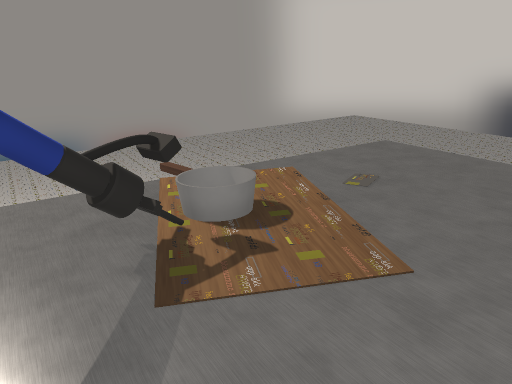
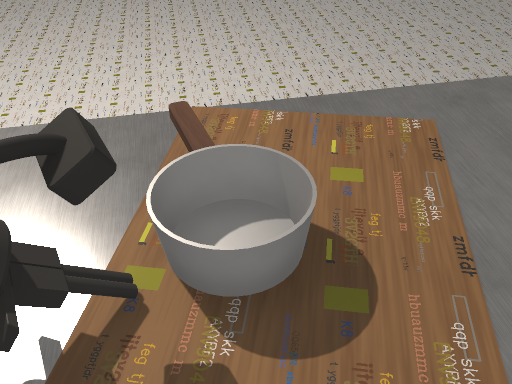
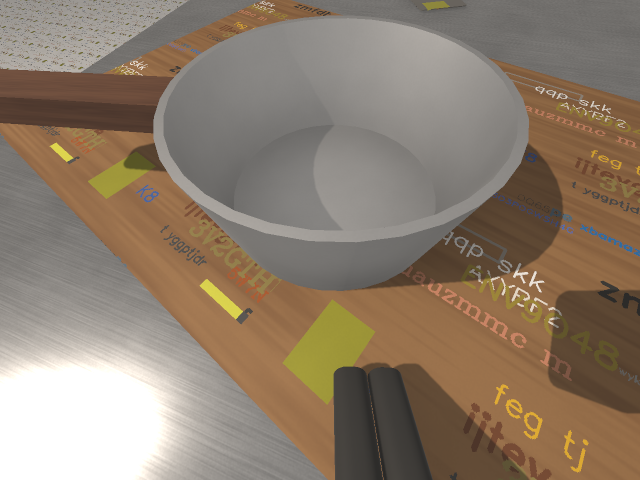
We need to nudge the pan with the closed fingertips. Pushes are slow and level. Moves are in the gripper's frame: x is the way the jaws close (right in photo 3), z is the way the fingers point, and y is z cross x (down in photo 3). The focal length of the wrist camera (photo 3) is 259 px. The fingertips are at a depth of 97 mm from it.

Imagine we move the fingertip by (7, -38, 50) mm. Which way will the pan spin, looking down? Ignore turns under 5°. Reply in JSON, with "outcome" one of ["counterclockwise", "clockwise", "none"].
{"outcome": "counterclockwise"}
